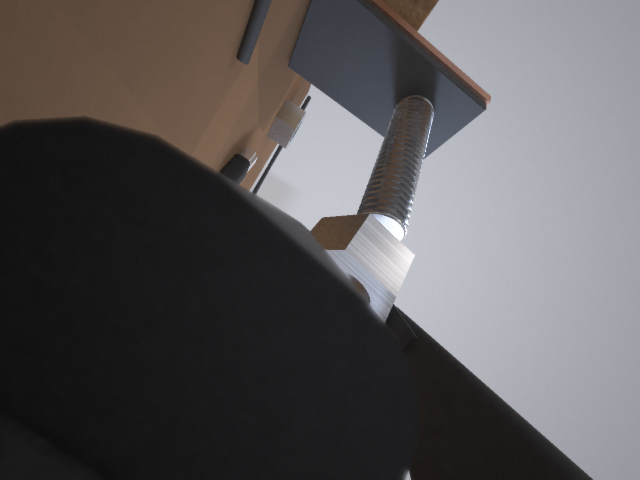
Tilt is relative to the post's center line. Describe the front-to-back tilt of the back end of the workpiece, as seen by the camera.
Leaning toward the camera
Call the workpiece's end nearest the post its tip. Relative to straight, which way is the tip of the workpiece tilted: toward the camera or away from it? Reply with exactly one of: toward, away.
away
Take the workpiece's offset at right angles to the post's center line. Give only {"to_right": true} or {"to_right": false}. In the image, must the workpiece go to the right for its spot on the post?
{"to_right": true}
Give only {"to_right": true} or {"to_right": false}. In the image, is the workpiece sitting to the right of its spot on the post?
{"to_right": false}
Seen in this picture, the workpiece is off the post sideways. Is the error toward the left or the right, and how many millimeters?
Toward the left, 3.9 mm
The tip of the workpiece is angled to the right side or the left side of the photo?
It is angled to the right side.
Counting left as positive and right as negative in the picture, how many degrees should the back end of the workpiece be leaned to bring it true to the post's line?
-10°
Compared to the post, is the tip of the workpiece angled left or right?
Right.
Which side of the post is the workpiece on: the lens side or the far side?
the lens side
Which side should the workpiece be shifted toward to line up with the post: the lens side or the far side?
the far side
